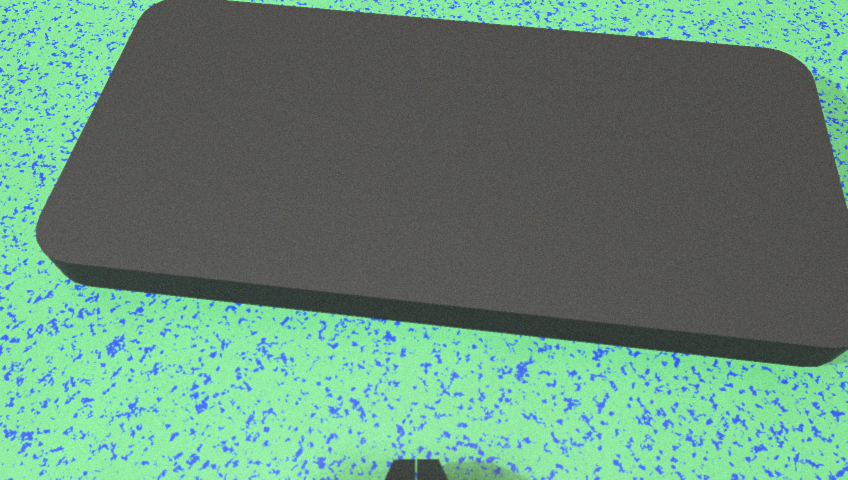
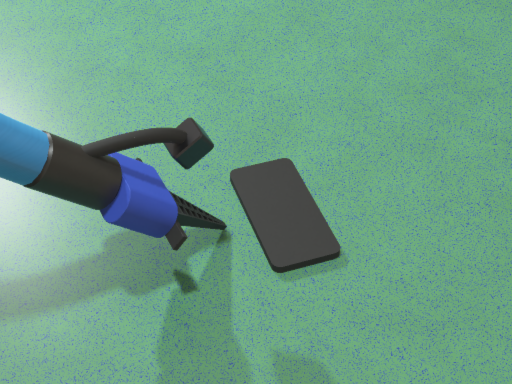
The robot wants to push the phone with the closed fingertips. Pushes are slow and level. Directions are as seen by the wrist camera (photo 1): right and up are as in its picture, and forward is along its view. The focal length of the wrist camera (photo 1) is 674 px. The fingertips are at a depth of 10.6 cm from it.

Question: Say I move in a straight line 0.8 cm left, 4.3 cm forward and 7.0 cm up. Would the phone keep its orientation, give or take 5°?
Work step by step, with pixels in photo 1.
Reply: The push goes from [416, 473] to [381, 90].
In photo 1, it goes mostly up.
The center of mass is at [454, 157].
The push's line passes left of the center of mass.
Pushing up, left of the center of mass, turns it clockwise.
Answer: No.

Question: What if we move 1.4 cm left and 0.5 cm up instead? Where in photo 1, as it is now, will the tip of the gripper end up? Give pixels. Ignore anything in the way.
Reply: [325, 439]
